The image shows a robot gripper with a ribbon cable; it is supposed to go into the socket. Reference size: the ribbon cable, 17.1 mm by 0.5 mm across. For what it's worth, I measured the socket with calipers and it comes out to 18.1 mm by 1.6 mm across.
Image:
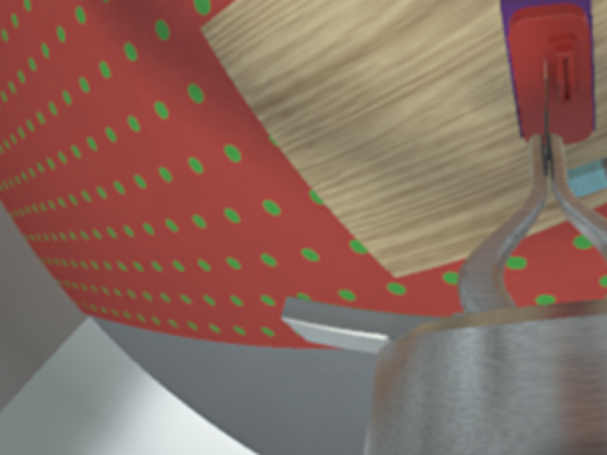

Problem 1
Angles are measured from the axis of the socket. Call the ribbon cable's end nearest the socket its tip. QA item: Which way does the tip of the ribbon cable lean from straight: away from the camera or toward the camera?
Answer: The tip leans 3° away from the camera.
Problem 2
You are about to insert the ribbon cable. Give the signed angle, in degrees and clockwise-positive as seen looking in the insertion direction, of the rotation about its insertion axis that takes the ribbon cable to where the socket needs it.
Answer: -6°
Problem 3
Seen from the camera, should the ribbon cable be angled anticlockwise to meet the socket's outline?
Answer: Yes
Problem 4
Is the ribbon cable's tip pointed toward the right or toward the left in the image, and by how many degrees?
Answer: Toward the right, 2°
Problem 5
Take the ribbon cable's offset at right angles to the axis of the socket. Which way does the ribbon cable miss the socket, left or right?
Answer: left
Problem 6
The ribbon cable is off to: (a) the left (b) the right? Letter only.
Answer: a
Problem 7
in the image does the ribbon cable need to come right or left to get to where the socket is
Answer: right
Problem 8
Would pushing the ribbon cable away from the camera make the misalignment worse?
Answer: No
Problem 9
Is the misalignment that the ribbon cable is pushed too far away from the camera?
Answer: No
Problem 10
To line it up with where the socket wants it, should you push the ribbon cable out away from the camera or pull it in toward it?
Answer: Push out
